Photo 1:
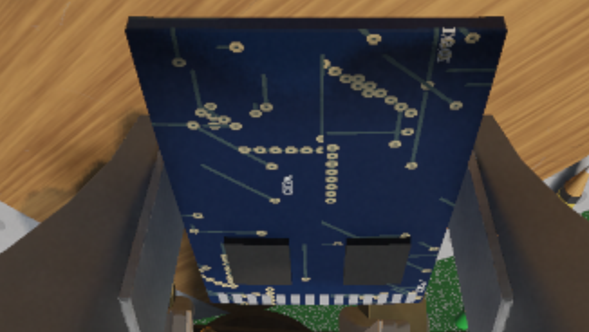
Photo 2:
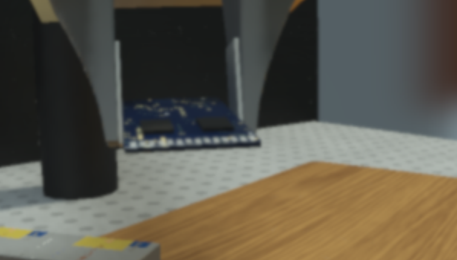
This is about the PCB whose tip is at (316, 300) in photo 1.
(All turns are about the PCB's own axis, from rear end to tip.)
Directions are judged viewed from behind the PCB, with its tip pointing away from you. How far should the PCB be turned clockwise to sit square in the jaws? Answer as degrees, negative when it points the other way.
0
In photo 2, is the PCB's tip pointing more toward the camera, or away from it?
toward
